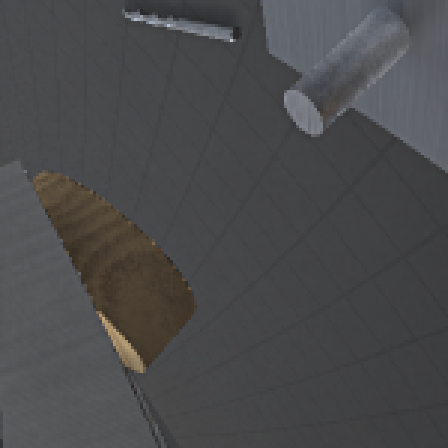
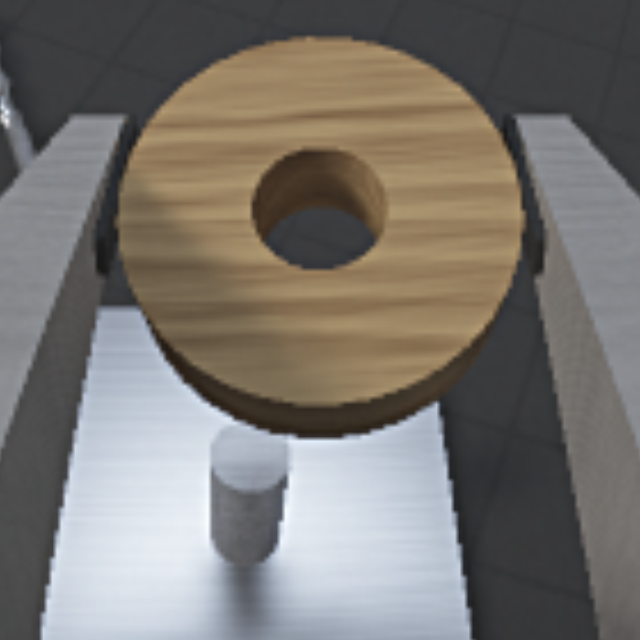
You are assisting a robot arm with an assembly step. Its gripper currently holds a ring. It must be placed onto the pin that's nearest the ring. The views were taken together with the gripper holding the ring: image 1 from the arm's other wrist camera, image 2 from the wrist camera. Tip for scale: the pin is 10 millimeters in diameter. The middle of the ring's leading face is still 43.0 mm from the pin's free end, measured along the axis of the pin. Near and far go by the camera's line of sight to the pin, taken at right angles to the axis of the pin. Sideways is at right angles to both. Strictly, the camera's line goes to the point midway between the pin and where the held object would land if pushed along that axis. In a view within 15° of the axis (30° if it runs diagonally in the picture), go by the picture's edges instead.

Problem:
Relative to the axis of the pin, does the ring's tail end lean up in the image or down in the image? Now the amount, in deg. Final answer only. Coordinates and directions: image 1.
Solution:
Down, 13 degrees
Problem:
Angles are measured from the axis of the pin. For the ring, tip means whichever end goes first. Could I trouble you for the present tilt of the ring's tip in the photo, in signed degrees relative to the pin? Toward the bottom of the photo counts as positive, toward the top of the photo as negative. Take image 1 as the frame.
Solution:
-13°
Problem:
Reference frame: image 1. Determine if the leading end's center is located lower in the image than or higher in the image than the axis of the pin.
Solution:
Higher
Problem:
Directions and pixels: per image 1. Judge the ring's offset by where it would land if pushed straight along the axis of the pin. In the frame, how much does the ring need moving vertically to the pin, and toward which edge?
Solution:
2.5 mm, toward the bottom edge
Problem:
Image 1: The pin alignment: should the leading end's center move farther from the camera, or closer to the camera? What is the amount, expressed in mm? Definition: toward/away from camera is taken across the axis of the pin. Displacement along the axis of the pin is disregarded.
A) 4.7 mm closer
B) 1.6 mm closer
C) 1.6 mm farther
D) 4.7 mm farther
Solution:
D
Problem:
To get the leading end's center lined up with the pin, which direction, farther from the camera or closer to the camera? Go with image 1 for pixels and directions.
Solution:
Farther
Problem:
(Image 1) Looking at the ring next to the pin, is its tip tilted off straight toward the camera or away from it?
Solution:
Its tip is tilted off away from the camera.
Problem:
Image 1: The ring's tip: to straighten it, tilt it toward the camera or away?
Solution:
Toward, by 2°.
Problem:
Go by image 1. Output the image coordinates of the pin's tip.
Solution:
[302, 112]
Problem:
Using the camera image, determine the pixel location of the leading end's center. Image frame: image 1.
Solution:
[115, 244]
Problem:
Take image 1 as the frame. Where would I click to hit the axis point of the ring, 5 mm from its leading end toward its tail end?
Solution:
[95, 268]
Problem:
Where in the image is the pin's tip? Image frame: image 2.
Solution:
[250, 455]
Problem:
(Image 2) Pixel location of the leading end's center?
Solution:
[321, 262]
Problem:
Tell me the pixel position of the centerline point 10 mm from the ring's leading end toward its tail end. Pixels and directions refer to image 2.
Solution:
[320, 218]
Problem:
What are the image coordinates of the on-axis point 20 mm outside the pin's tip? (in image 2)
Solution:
[255, 377]
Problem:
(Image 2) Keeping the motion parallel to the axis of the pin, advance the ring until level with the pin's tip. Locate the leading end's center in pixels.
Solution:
[293, 458]
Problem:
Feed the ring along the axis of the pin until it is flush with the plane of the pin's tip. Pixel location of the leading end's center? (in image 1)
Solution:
[303, 93]
